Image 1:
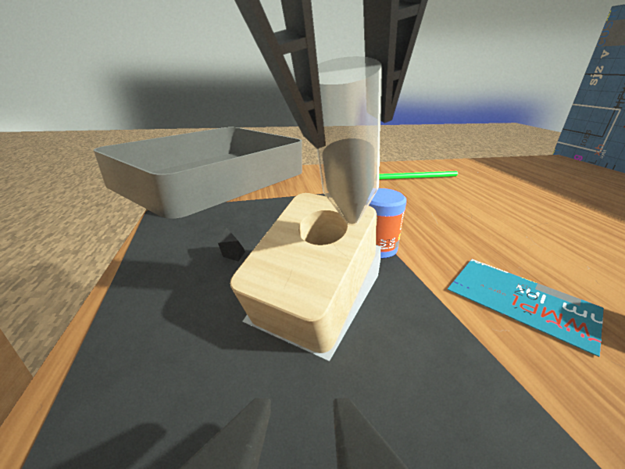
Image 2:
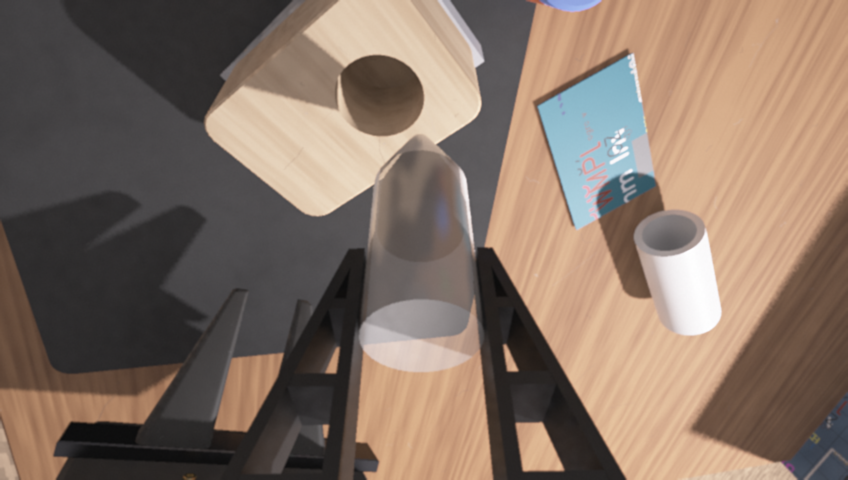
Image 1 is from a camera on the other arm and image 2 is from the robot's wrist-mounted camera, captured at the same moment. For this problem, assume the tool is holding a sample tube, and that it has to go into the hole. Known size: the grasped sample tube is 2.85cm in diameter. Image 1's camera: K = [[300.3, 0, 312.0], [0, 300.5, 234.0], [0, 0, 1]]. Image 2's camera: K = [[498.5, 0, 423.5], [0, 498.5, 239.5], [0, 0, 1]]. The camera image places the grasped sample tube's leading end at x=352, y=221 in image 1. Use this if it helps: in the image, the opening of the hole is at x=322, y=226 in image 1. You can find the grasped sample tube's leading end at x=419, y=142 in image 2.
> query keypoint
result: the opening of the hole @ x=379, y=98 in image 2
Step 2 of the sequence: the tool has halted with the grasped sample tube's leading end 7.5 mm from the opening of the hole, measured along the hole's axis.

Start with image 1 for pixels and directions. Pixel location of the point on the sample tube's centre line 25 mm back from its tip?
x=350, y=186
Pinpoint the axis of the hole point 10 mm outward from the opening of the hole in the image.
x=321, y=214
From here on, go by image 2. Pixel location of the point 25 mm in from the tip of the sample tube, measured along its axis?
x=420, y=187
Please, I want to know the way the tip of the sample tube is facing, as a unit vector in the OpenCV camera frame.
[-0.01, -0.70, 0.72]
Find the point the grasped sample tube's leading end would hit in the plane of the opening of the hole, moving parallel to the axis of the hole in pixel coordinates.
x=419, y=130
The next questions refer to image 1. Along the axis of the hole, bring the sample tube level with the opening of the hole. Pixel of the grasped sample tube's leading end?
x=352, y=230
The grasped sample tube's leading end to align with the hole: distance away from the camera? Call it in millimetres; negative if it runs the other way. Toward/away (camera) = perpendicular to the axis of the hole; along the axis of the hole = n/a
6.1
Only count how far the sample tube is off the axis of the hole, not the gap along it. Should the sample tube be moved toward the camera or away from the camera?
away from the camera
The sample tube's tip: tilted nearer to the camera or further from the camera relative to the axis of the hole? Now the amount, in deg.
0°
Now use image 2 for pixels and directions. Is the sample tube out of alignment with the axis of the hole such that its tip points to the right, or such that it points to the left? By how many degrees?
0°
